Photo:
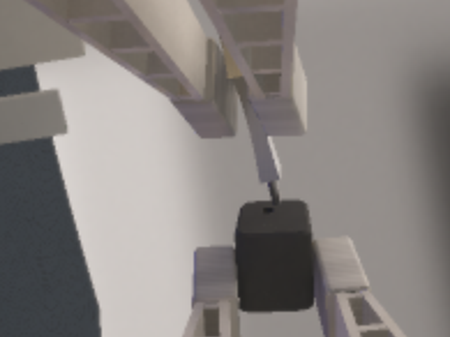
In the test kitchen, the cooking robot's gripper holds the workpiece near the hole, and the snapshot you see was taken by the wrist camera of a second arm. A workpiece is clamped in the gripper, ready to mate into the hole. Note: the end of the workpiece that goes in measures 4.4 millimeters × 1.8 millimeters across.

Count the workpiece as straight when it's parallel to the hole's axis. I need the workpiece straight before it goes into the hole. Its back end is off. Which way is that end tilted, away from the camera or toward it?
Toward the camera.

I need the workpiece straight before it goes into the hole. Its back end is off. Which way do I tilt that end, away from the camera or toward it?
Away from the camera.

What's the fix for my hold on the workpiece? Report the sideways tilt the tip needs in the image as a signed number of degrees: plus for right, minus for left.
-11°

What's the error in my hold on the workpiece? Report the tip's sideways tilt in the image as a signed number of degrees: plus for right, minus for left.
11°

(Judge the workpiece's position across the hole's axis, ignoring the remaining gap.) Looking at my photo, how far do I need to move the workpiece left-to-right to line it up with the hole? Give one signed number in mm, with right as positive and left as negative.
-2 mm

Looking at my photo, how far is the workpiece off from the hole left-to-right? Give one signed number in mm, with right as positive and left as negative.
+2 mm

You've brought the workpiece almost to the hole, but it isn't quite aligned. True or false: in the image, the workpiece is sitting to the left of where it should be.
False
